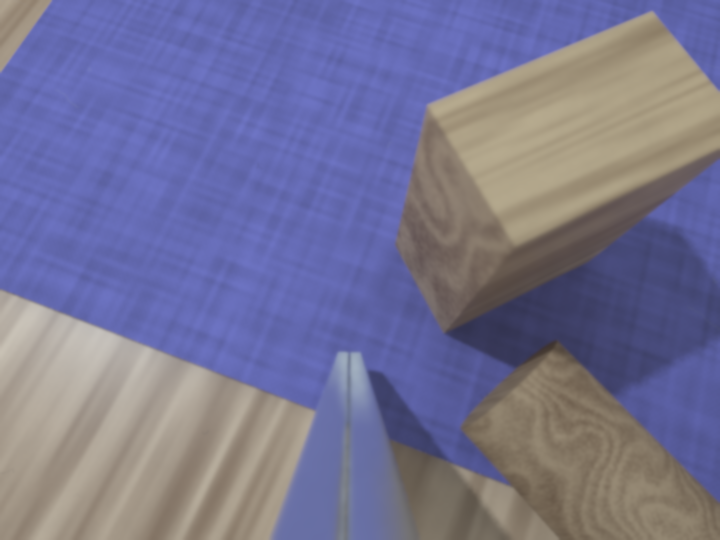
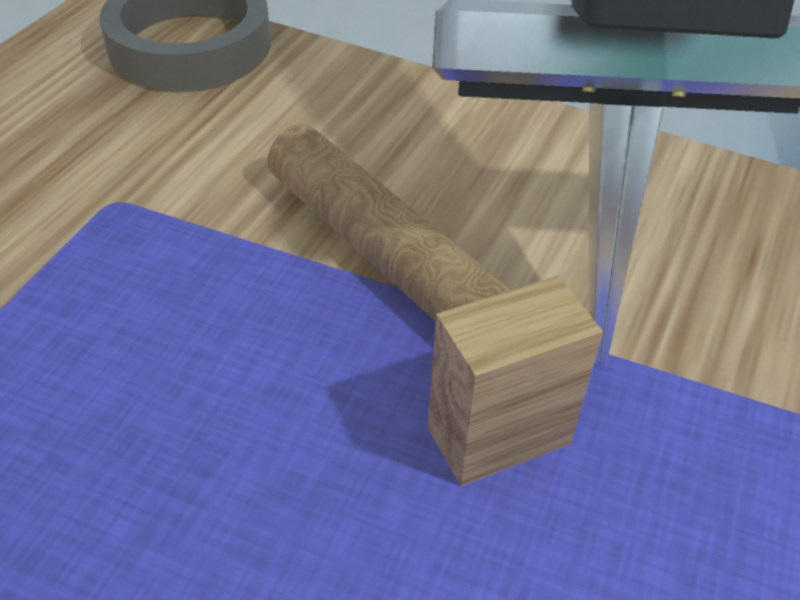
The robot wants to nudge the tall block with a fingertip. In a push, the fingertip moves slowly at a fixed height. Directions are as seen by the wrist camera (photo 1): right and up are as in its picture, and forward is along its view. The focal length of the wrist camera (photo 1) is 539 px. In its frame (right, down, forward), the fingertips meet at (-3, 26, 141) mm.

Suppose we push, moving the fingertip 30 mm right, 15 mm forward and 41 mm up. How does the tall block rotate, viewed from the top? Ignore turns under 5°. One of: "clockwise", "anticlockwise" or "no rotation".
clockwise

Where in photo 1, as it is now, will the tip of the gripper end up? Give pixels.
(454, 219)

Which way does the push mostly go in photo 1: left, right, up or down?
up

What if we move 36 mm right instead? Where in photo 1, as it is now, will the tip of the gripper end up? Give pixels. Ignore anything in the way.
(484, 370)
